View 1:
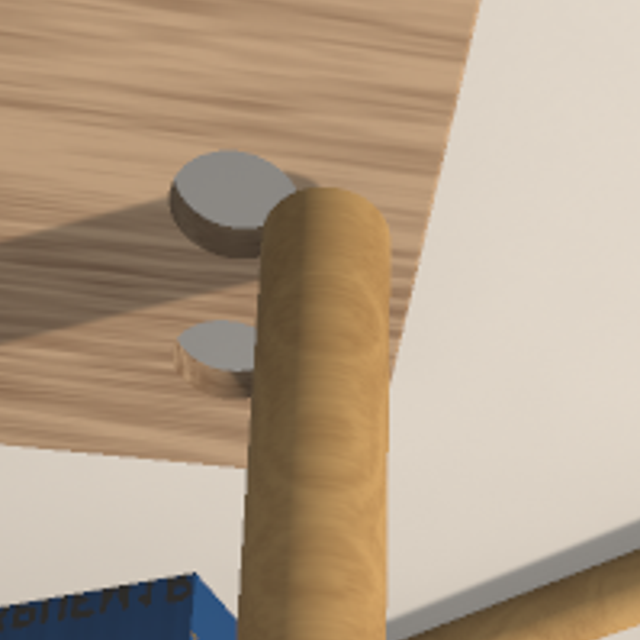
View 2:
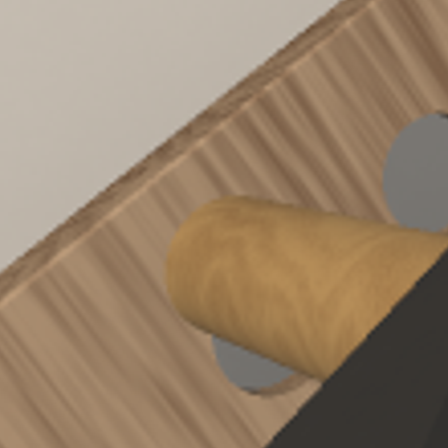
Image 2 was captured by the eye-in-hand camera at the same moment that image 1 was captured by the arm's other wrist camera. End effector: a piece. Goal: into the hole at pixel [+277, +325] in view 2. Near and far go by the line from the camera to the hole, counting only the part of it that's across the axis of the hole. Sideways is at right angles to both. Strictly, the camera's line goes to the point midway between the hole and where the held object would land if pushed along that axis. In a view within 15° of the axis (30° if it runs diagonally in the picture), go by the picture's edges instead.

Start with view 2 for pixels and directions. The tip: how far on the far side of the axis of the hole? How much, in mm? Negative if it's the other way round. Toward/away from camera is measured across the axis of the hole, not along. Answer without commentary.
-7.2

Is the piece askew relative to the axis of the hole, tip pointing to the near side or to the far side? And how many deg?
0°

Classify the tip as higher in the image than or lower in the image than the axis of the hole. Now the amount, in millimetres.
3.3 mm higher

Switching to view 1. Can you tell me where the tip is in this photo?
[326, 240]

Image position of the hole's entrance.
[235, 207]

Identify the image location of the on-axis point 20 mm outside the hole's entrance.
[221, 395]

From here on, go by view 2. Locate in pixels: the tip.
[231, 264]

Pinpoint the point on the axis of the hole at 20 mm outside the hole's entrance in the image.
[378, 363]

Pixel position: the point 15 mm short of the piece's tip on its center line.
[302, 285]

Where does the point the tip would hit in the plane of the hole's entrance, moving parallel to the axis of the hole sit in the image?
[217, 259]

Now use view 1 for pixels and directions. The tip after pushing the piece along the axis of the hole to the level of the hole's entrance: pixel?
[327, 211]

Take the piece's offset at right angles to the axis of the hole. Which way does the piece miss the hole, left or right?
right

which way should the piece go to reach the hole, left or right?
left
